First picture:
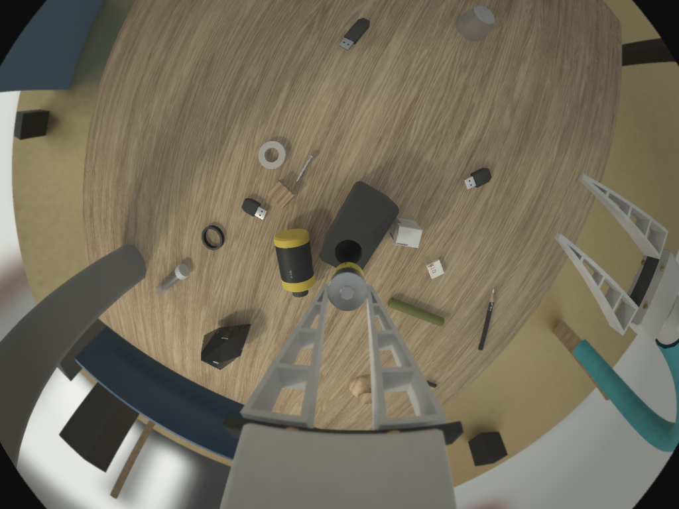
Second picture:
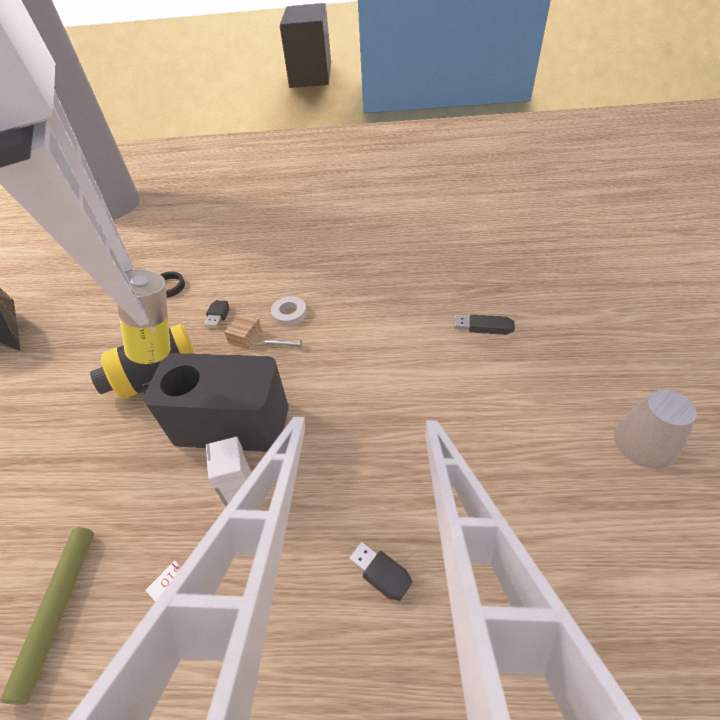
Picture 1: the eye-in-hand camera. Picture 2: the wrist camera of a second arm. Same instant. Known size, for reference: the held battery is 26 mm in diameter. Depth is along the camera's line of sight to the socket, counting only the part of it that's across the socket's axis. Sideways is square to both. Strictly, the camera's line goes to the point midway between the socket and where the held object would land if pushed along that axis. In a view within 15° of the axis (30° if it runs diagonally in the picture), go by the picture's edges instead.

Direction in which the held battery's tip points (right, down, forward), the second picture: [-0.19, 0.73, 0.66]
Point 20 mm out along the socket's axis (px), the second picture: (169, 361)
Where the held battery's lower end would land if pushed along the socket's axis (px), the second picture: (168, 384)
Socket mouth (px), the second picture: (180, 380)
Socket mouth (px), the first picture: (348, 252)
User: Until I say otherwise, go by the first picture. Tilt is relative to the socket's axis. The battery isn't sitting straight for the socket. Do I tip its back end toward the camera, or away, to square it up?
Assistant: Away
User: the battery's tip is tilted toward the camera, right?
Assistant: no
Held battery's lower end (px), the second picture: (147, 349)
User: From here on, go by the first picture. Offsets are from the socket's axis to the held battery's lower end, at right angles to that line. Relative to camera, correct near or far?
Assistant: Near
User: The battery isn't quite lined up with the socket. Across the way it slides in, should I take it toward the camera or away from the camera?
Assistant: toward
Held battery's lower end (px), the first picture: (348, 277)
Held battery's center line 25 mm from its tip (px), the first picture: (347, 283)
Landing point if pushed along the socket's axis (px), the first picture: (348, 260)
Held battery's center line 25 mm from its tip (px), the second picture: (144, 317)
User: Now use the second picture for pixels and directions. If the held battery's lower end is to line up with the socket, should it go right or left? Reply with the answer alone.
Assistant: Right
